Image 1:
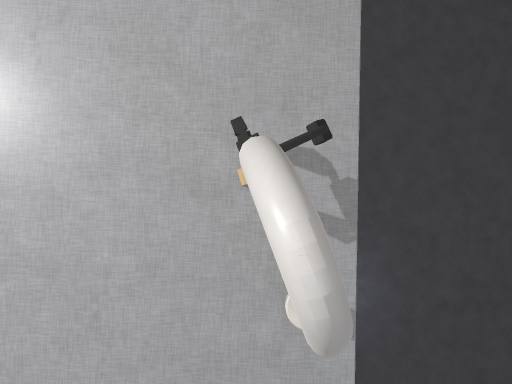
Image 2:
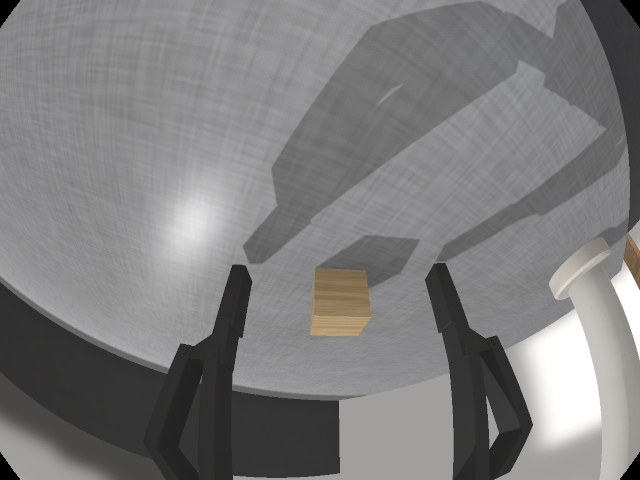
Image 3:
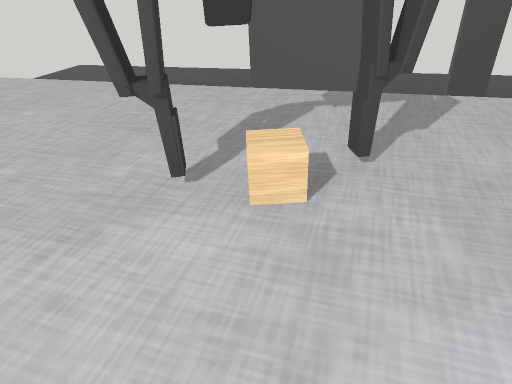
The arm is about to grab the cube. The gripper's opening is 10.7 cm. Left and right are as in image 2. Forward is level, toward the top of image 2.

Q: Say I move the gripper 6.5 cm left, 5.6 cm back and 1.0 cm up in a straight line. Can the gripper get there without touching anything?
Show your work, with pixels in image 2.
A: Path of the gripper's tip: (341, 274) to (250, 324)
Height above the table: 0.8 cm to 1.8 cm
After 5.4 cm, a finger hits the cube at (362, 329).
Answer: No
